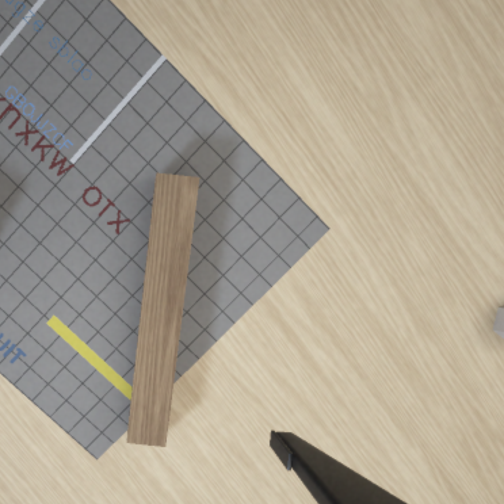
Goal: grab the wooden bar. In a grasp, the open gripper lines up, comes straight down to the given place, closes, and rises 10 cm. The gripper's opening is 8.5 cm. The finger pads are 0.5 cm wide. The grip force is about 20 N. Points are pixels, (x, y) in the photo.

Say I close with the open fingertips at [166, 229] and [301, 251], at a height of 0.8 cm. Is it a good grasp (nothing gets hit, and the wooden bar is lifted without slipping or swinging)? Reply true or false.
false
